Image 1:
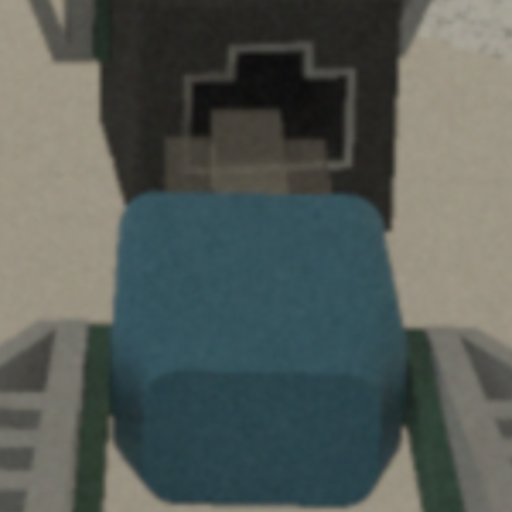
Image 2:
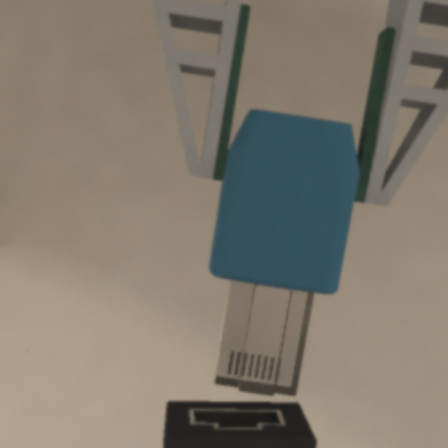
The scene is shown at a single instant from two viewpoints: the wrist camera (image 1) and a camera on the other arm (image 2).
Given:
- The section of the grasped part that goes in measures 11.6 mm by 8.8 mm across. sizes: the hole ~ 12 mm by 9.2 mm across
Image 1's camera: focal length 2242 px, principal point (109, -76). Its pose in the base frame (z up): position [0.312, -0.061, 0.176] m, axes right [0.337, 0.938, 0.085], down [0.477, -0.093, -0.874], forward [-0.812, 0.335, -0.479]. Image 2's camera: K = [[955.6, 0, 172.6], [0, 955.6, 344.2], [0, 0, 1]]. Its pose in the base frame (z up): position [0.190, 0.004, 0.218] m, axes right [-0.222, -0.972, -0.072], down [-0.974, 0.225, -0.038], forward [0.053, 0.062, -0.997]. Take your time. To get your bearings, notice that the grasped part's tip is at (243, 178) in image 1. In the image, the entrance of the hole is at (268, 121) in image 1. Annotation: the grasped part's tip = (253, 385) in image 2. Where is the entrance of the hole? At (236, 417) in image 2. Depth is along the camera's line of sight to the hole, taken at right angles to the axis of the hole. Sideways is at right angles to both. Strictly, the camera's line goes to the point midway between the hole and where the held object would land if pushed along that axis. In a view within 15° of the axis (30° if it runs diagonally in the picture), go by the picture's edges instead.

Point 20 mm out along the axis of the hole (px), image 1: (321, 231)
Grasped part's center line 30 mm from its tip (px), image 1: (256, 374)
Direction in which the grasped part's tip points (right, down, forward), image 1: [0.03, -0.29, 0.96]
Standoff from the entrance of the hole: 3.9 mm
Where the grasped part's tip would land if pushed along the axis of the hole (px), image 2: (252, 412)
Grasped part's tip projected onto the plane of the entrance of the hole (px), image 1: (235, 158)
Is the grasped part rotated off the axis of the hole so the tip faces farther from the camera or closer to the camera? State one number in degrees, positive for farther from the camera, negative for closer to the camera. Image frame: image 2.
-1
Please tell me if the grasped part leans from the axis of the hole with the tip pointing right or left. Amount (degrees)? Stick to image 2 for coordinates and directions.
Left, 8°
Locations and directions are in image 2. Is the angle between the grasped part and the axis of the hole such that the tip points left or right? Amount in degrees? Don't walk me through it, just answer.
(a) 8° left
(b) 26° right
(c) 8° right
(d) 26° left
a
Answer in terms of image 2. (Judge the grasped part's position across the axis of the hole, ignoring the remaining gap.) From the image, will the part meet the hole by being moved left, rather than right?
Yes
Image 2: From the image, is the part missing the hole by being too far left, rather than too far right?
No
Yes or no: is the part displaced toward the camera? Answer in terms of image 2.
No
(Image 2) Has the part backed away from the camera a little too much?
Yes
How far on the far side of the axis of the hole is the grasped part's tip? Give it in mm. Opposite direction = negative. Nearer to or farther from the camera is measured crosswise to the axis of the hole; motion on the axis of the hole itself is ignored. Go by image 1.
1.6
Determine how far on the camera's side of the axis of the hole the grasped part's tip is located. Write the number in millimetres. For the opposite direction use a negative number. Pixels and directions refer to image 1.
-1.6
